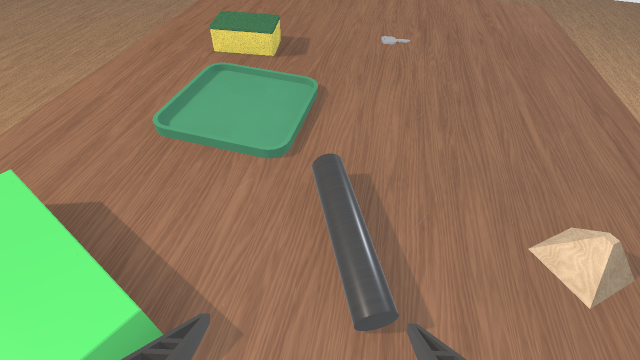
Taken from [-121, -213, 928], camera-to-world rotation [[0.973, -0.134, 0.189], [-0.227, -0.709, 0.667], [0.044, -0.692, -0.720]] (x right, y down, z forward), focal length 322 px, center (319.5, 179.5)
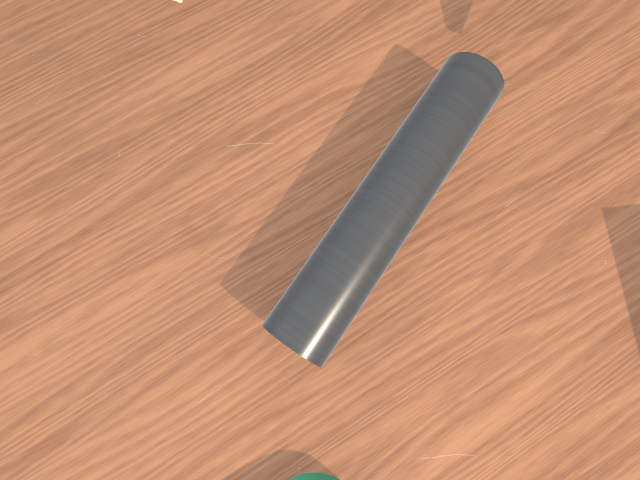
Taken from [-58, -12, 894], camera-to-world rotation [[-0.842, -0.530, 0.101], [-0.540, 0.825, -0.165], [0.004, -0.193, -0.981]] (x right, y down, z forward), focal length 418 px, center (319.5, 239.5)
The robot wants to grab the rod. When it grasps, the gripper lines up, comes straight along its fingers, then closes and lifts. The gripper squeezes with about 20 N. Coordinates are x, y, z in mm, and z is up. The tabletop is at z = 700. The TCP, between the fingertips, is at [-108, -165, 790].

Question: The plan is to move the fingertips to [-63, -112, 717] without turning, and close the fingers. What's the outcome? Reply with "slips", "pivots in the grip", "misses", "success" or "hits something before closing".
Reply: success

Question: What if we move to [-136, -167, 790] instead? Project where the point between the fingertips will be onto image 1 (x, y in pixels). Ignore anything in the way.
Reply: [241, 342]

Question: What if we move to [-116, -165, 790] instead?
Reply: [288, 327]
